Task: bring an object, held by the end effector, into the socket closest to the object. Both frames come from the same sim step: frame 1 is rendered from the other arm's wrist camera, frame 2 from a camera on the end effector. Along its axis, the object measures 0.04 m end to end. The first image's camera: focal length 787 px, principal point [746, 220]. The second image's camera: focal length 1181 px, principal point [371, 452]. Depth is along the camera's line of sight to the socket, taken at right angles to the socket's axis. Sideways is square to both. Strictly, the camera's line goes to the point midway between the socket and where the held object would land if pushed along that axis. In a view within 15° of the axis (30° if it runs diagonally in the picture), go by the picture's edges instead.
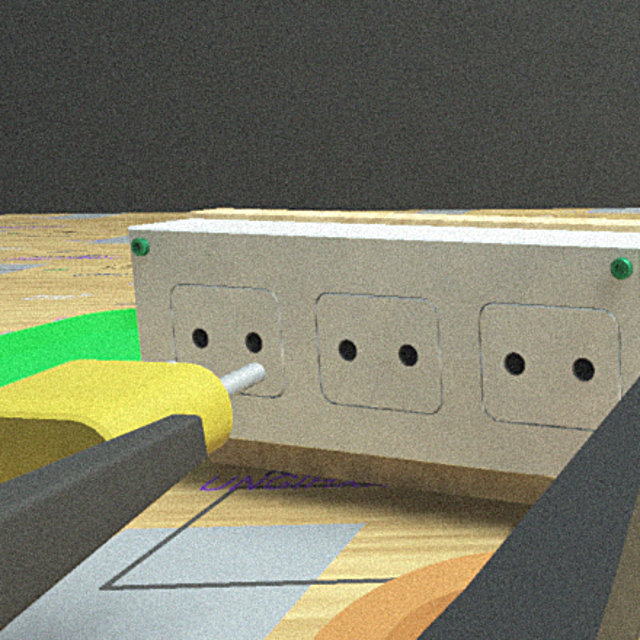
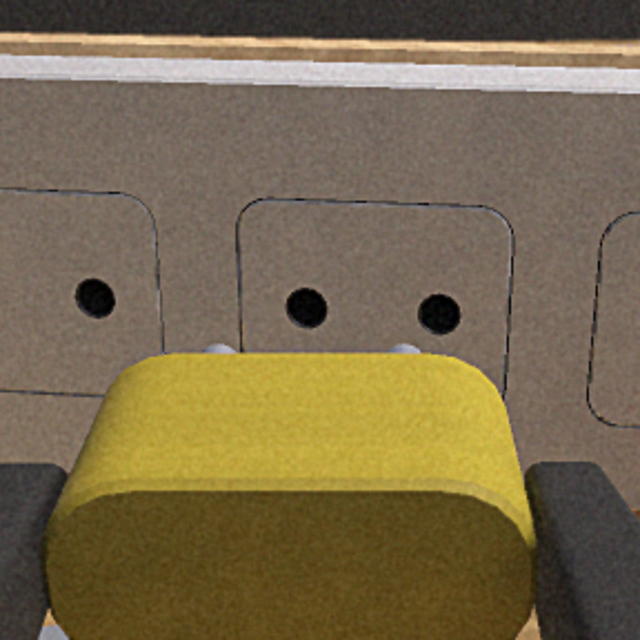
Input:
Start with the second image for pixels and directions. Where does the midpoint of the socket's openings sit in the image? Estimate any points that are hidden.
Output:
[372, 311]
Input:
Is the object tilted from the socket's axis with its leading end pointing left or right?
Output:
Left
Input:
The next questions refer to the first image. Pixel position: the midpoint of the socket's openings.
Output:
[377, 352]
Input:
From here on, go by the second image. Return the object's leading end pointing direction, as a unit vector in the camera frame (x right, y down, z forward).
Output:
[0.00, -0.48, 0.88]
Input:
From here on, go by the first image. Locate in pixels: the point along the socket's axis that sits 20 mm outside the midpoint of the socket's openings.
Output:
[318, 375]
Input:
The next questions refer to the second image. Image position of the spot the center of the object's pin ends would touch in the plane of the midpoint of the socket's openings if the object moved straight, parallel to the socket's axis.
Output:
[370, 246]
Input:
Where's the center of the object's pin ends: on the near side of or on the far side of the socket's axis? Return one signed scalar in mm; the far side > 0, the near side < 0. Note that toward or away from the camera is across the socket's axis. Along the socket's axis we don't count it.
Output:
-8
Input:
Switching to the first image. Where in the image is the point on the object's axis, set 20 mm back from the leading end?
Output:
[130, 411]
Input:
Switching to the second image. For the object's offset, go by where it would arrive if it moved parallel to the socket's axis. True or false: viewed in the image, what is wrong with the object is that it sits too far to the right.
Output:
False
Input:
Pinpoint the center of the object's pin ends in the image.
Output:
[311, 361]
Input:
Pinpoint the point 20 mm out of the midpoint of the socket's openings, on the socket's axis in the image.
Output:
[351, 360]
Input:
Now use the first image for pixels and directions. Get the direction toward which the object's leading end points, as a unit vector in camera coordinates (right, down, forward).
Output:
[0.13, -0.19, 0.97]
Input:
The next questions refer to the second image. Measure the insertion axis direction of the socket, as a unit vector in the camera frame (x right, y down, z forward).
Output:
[0.13, -0.41, 0.90]
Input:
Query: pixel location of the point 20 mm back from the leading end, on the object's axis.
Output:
[302, 454]
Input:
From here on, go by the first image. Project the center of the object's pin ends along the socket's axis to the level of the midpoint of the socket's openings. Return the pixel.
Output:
[374, 318]
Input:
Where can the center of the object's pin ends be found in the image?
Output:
[215, 370]
